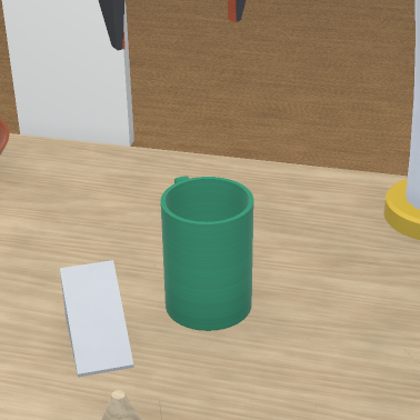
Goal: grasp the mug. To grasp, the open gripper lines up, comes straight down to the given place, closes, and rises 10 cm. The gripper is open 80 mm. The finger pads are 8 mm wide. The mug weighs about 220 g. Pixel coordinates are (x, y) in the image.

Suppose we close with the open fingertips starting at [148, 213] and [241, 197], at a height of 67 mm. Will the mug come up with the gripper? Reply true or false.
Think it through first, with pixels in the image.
Way in: clear.
The fingers overlap it by 21 mm from their tips.
Width at the pads: 11 mm
Once gripped, the pads press on it head-on.
Weight: about 220 g
Center of mass: [205, 255], 40 mm horizontally from the middle of where it's gripped
The pads can hold that.
Answer: true
